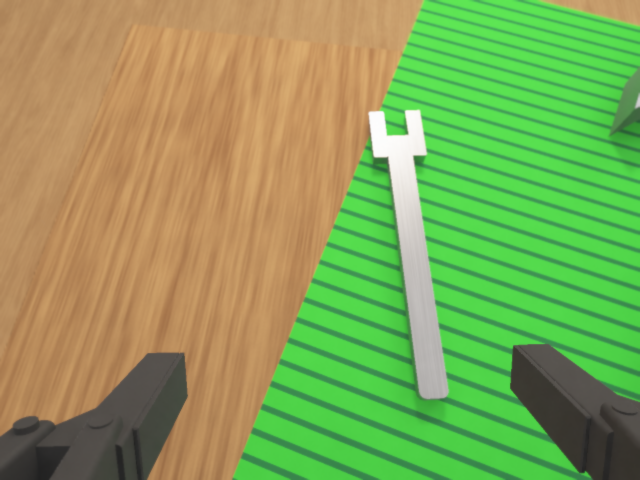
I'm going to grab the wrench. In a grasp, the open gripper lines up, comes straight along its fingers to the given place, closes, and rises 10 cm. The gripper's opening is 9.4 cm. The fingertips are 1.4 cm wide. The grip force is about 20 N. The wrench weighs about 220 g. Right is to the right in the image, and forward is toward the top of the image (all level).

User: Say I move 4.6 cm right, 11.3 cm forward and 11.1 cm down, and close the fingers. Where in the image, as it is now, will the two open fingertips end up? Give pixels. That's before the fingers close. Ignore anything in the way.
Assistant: [330, 205] and [486, 202]

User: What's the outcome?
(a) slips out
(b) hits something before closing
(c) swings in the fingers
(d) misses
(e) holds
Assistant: e
